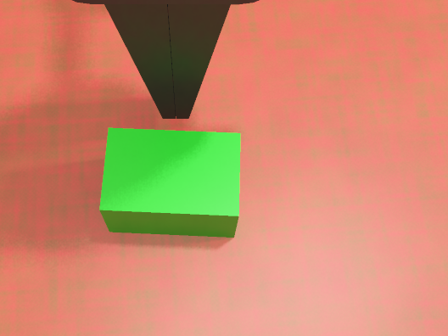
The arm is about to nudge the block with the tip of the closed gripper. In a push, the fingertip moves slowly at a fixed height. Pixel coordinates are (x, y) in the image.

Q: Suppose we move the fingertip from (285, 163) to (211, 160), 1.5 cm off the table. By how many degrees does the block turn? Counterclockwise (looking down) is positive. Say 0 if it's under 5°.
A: 6
